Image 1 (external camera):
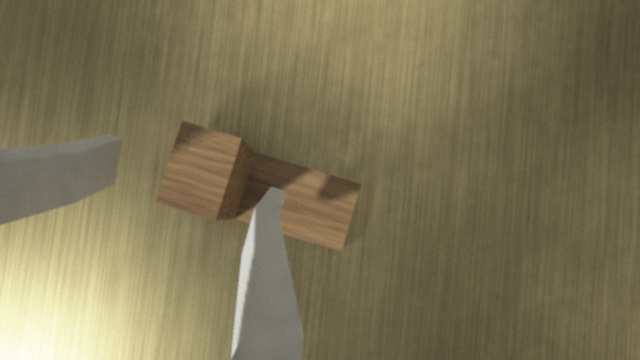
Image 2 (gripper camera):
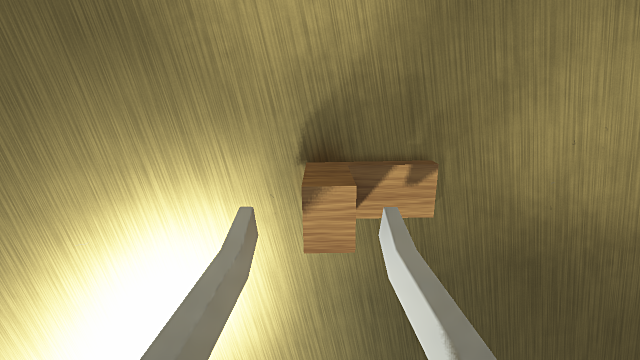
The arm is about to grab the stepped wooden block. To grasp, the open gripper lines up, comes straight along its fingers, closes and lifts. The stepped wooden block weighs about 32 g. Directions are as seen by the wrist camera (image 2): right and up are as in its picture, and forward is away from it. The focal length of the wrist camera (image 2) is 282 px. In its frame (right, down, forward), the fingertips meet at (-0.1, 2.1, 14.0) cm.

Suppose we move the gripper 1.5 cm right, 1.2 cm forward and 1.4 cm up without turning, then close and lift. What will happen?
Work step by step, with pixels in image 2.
Open fingertips: (288, 191) and (403, 192)
Their height above the table: 2.0 cm
Way in: clear.
The fingers overlap it by 3.4 cm from their tips.
Width at the pads: 2.2 cm
Once gripped, the pads press on it head-on.
Weight: about 32 g
Center of mass: (348, 197)
The pads can hold that.
Answer: It's held firmly, and lifts cleanly.

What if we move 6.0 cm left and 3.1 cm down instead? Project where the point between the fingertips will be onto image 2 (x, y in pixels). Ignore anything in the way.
(197, 285)
